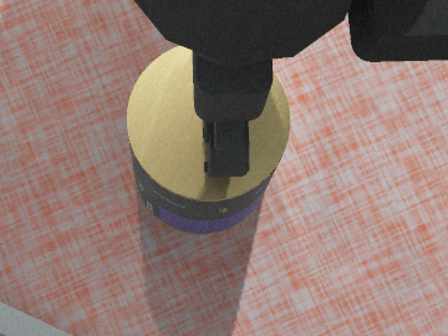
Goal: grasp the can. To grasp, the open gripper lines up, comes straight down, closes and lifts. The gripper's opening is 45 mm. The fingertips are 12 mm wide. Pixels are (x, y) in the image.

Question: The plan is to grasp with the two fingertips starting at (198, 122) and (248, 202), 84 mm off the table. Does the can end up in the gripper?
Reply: No
